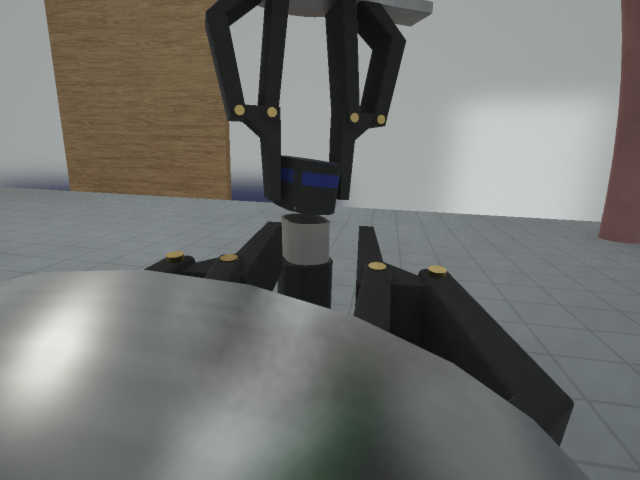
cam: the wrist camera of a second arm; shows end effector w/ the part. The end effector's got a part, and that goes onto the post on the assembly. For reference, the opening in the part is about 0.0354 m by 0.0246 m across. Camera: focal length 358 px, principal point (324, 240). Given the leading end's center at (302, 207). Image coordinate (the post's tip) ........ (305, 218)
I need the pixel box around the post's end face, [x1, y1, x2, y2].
[281, 213, 330, 225]

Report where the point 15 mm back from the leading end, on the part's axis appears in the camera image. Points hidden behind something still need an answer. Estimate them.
(306, 180)

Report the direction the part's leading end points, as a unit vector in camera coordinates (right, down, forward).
[-0.14, 0.96, 0.24]

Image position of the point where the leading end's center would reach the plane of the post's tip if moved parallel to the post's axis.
(302, 216)

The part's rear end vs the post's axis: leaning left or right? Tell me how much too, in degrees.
5.9 deg right

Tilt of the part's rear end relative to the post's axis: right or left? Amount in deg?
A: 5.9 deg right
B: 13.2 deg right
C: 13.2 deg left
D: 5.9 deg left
A

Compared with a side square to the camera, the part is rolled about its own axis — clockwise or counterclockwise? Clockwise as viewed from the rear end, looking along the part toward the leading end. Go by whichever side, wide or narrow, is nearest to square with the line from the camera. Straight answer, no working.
counterclockwise

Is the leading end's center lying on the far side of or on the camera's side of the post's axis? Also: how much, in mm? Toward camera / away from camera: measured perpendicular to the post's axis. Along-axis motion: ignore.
Hard to tell from this view: probably between 2 mm to the camera's side and 10 mm to the far side. A closer look or another angle would help.

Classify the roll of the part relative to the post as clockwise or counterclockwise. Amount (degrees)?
12.7 deg counterclockwise

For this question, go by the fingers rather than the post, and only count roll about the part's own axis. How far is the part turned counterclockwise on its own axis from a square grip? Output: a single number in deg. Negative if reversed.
12.6
